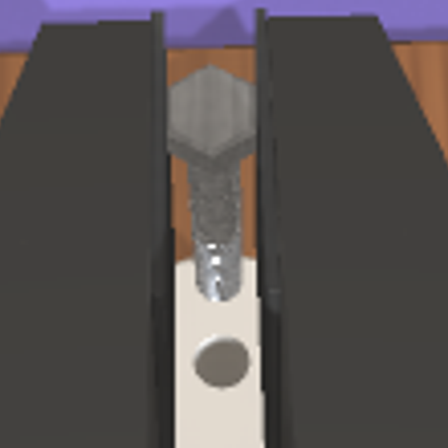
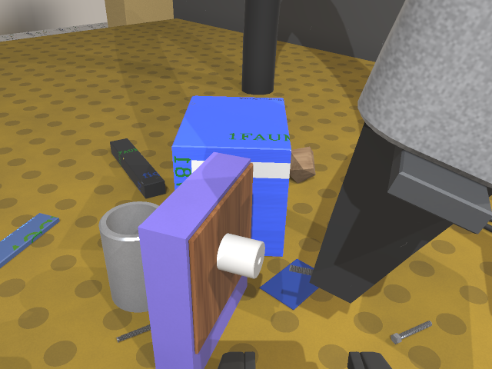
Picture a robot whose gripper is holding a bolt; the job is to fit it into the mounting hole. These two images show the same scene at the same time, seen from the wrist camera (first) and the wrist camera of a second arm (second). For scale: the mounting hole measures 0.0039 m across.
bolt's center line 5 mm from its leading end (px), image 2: (301, 270)
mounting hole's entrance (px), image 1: (221, 361)
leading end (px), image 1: (219, 281)
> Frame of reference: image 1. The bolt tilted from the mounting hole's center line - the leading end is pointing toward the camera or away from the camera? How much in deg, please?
away, 3°
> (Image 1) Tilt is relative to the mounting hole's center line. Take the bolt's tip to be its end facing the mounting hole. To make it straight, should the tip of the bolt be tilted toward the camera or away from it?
The tip should be tilted 3° toward the camera.
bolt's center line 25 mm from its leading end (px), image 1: (211, 108)
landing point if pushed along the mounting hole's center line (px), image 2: (259, 260)
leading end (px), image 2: (290, 267)
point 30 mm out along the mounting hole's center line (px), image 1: (216, 161)
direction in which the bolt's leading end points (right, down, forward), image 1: [0.02, 0.41, 0.91]
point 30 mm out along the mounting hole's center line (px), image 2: (327, 277)
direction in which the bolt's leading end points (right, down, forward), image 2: [-0.94, -0.14, 0.31]
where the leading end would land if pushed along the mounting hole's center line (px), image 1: (221, 362)
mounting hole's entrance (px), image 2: (259, 260)
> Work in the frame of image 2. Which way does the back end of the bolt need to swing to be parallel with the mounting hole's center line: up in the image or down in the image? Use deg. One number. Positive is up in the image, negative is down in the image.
-2
